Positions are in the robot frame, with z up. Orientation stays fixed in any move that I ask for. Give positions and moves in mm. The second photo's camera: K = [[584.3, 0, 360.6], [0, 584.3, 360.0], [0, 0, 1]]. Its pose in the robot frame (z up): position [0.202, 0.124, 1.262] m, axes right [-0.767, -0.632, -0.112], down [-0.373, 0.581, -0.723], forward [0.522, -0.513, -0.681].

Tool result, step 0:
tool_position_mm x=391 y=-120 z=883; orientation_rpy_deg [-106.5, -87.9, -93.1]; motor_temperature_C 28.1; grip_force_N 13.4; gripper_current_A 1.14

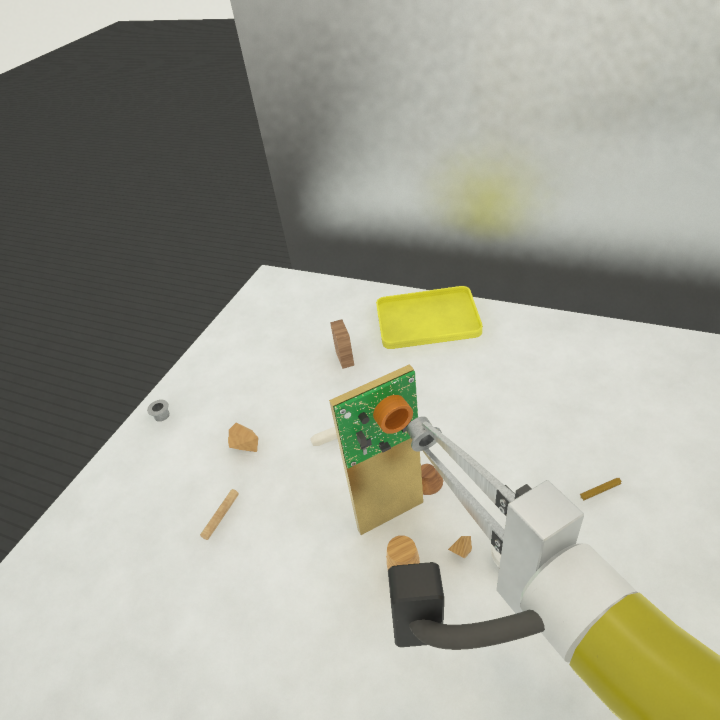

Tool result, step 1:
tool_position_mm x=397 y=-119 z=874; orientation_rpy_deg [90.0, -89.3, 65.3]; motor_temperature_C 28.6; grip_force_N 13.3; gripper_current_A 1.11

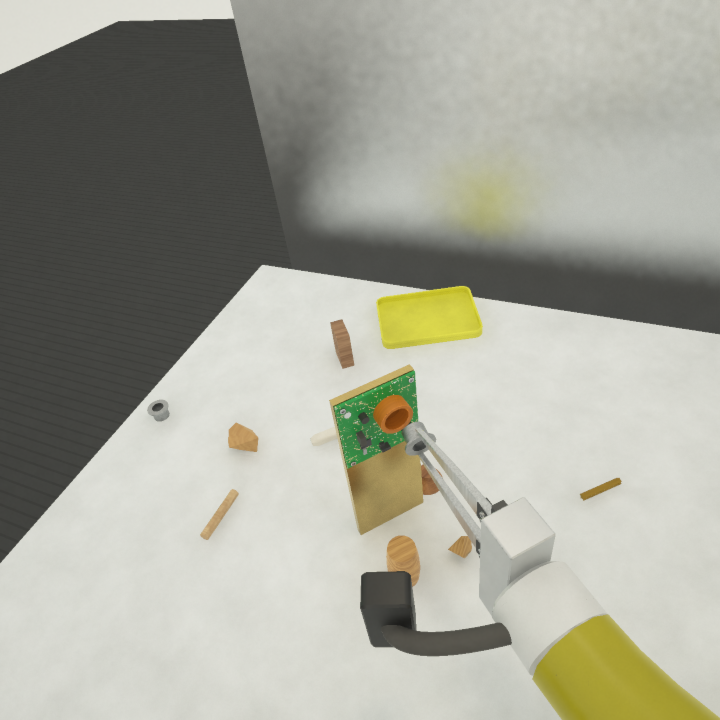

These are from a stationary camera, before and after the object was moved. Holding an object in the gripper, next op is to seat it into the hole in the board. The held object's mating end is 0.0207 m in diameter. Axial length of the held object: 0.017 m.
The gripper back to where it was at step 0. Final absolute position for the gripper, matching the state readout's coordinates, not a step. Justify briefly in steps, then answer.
Now at x=397 y=-119 z=874
Move by x=-6 y=-1 z=9
x: 397 - 6 = 391
y: -119 - 1 = -120
z: 874 + 9 = 883
Final answer: x=391 y=-120 z=883
